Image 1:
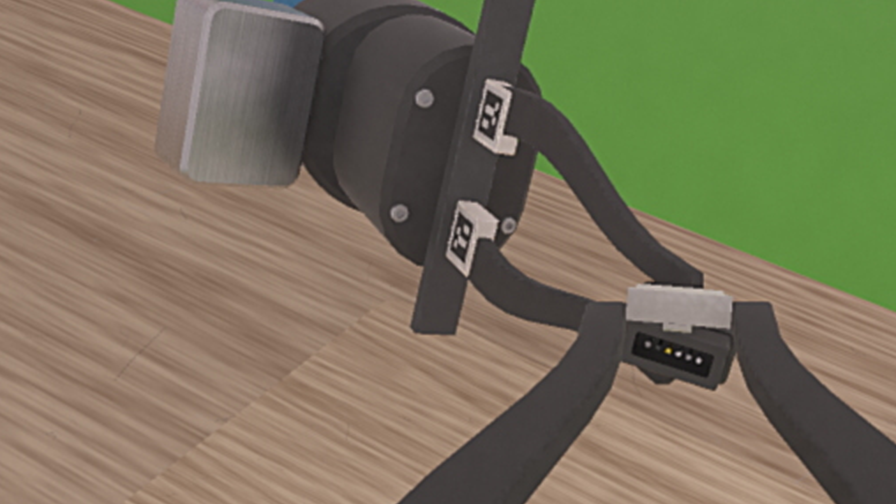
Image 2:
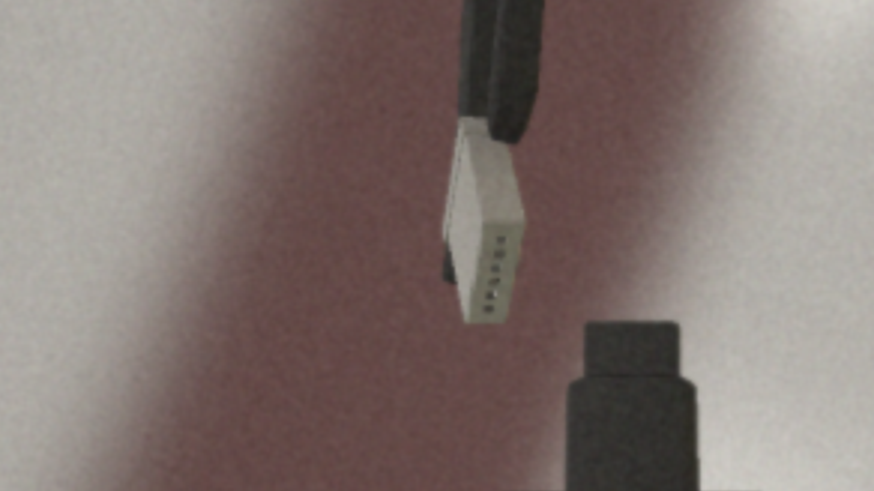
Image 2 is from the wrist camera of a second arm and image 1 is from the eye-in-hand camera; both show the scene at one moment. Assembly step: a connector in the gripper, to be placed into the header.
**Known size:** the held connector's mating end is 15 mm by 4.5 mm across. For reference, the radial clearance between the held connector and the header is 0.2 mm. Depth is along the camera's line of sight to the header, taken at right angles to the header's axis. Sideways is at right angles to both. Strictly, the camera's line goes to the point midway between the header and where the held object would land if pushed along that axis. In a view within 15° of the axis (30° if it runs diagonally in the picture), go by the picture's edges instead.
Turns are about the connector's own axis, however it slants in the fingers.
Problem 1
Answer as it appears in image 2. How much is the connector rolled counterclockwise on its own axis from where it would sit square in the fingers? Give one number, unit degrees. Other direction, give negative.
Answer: +5

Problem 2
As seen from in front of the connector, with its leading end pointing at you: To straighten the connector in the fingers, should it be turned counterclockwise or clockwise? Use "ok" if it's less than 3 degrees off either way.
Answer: clockwise
